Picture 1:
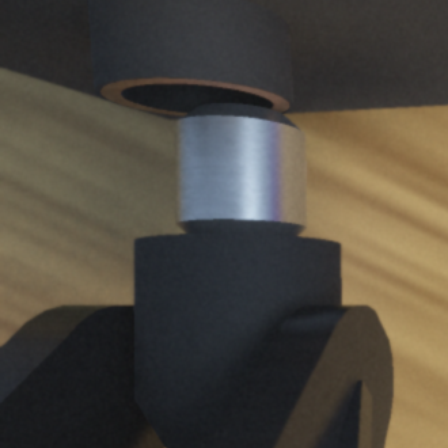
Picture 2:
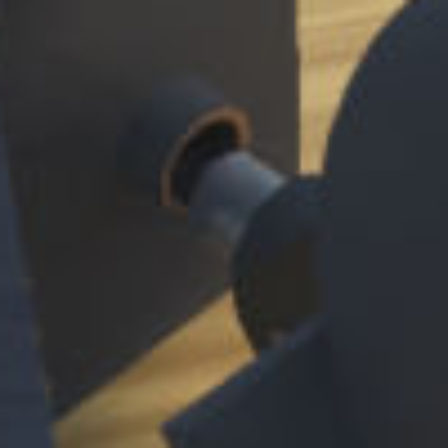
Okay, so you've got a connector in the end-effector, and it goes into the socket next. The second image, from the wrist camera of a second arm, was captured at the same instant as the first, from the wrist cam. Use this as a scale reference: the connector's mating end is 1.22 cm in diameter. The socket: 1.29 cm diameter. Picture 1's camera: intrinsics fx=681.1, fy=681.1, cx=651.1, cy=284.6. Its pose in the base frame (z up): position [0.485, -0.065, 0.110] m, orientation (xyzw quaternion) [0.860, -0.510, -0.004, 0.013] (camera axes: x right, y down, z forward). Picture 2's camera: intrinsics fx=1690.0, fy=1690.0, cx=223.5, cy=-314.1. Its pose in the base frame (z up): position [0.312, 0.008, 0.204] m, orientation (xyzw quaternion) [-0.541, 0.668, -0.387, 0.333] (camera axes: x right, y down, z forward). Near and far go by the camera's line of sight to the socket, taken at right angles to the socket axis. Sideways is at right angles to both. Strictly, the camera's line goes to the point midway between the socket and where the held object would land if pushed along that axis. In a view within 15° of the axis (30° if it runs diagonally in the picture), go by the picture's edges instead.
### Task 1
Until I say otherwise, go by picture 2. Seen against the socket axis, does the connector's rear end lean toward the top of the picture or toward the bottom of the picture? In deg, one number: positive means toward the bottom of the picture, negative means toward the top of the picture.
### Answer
-1
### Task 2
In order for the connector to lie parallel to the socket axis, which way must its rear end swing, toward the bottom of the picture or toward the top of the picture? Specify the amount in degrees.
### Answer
Down, 1°
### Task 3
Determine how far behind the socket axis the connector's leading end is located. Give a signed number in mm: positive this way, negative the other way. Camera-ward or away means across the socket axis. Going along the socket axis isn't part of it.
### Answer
+5
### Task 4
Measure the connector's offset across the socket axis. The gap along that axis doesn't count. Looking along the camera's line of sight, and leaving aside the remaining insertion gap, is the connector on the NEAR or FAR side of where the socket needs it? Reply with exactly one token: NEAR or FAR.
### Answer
FAR
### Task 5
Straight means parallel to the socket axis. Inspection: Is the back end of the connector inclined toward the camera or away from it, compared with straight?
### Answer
The back end is inclined 4° toward the camera.
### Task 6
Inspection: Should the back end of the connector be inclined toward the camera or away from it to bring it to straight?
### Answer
The back end should be inclined 4° away from the camera.
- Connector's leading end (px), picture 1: (242, 114)
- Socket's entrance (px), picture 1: (201, 100)
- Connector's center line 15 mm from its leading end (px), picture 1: (244, 252)
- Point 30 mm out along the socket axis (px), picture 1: (222, 395)
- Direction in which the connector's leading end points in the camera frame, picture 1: [-0.03, -1.00, 0.04]
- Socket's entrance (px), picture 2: (205, 161)
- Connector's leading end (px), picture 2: (214, 187)
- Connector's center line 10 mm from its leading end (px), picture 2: (264, 224)
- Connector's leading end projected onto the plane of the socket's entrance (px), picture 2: (212, 185)
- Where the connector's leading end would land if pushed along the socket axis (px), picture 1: (242, 111)
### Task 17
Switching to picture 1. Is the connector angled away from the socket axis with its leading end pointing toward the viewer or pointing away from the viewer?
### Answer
Away
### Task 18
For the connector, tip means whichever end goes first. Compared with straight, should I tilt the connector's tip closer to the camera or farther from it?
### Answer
Closer to the camera.
